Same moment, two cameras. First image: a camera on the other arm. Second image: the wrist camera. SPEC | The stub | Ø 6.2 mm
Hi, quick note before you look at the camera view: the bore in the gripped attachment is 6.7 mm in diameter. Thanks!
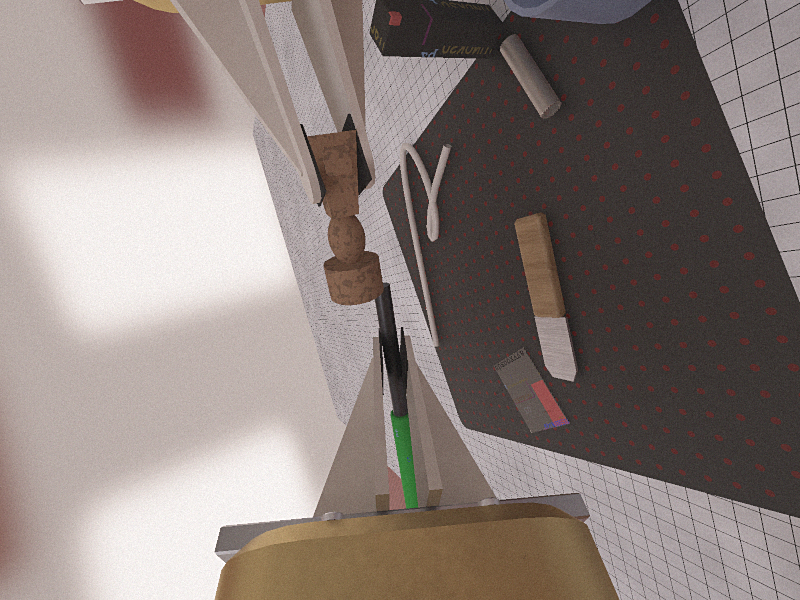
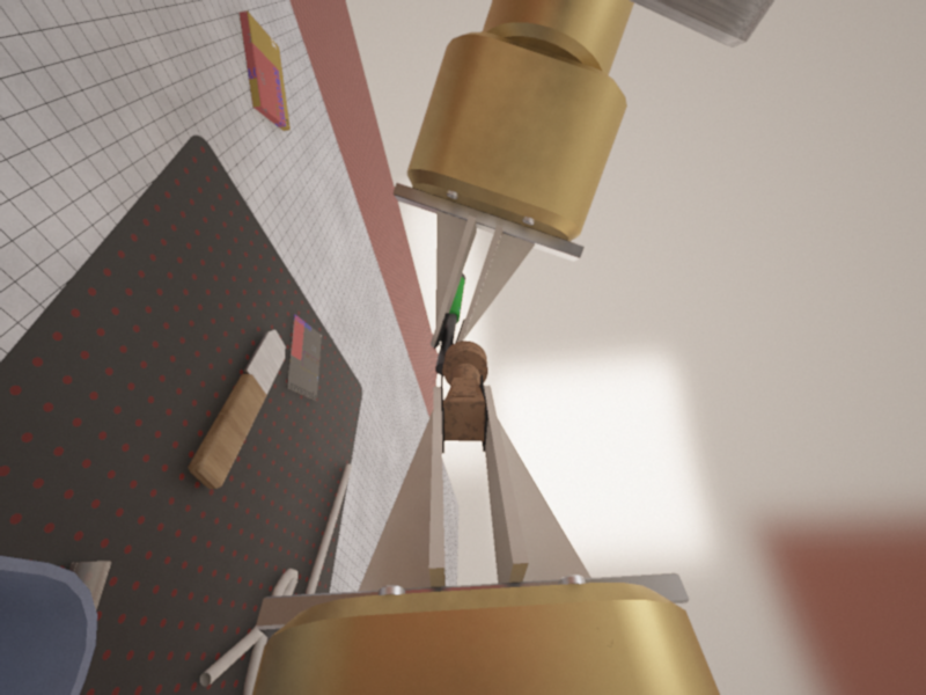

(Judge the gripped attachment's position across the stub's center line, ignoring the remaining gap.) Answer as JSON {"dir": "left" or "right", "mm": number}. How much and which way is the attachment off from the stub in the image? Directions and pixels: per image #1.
{"dir": "left", "mm": 8}
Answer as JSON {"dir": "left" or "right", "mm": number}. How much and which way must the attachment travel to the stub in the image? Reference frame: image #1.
{"dir": "right", "mm": 8}
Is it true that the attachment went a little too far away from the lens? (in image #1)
No
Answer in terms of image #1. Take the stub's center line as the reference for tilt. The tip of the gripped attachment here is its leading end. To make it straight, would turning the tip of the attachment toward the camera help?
Yes
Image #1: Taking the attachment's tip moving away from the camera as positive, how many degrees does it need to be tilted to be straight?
-6°
